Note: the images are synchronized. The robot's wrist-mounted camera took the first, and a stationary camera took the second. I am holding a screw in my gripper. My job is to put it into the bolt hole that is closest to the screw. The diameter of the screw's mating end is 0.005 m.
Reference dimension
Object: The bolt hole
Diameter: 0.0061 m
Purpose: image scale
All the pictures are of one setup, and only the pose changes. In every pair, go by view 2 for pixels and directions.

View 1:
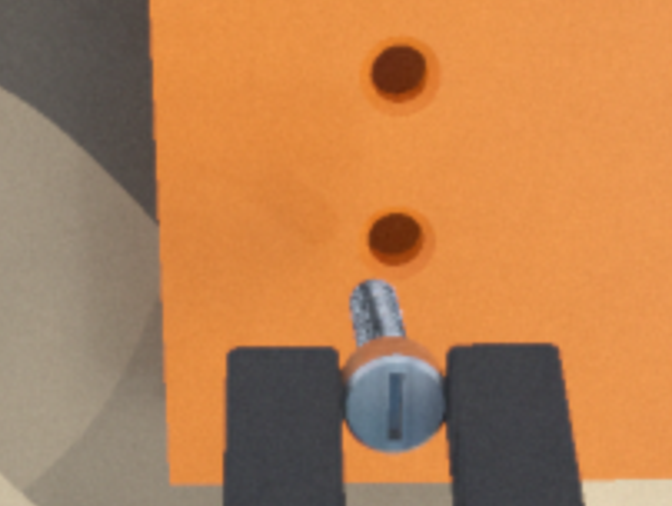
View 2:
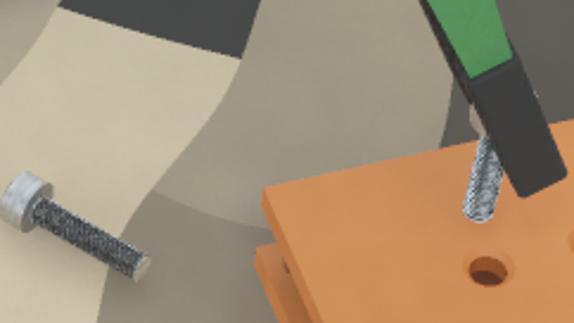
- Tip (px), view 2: (477, 211)
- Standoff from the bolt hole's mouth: 10.9 mm

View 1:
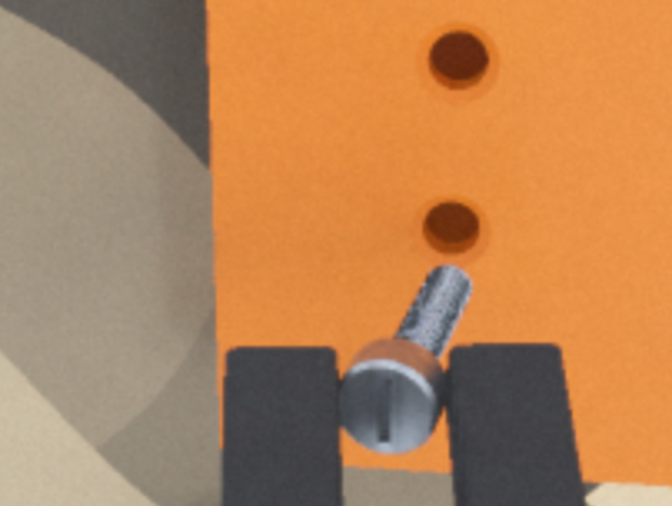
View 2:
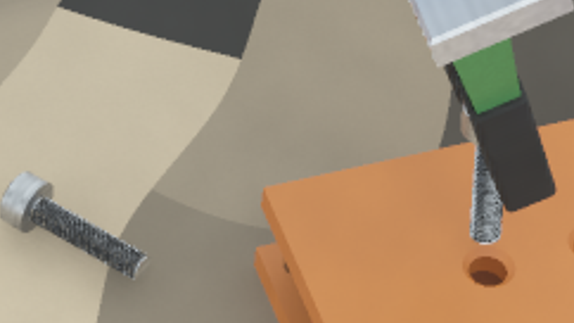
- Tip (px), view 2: (485, 234)
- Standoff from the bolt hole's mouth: 9.2 mm

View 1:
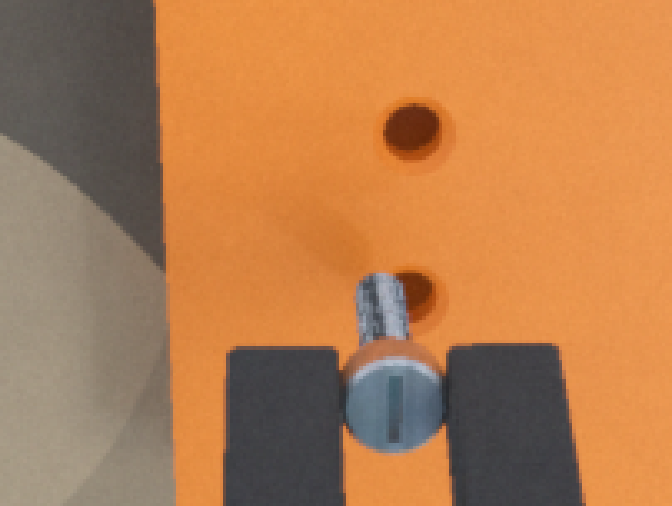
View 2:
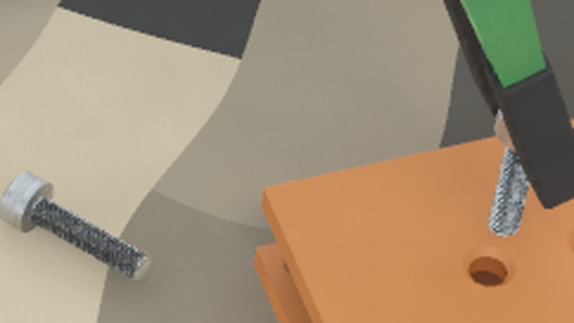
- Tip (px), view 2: (503, 225)
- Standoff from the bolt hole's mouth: 5.0 mm

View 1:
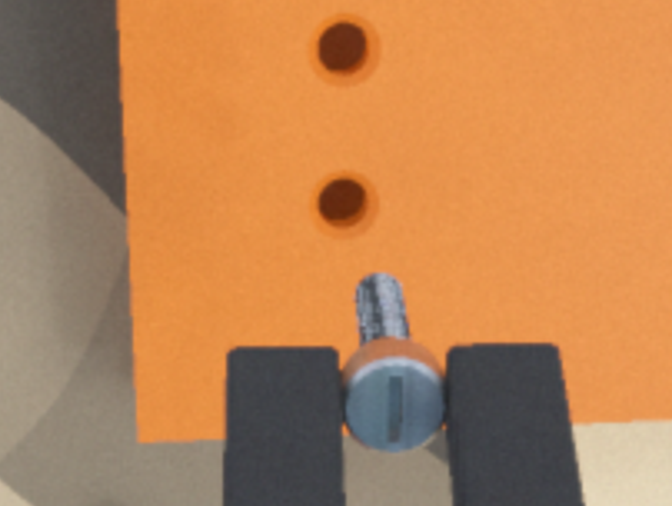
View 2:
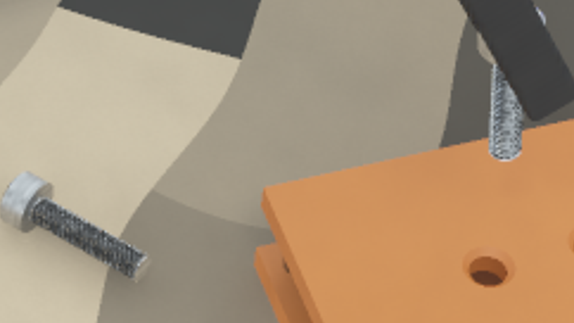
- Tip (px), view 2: (504, 150)
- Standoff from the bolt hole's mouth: 28.7 mm

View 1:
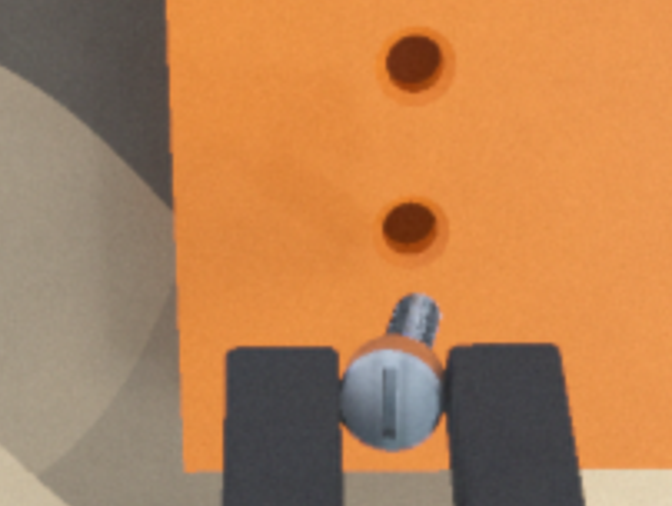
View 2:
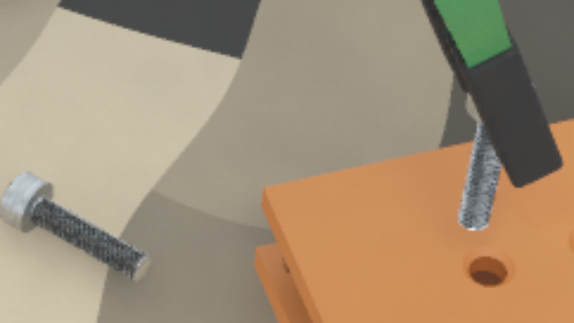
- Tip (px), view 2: (473, 221)
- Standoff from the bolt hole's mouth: 12.5 mm
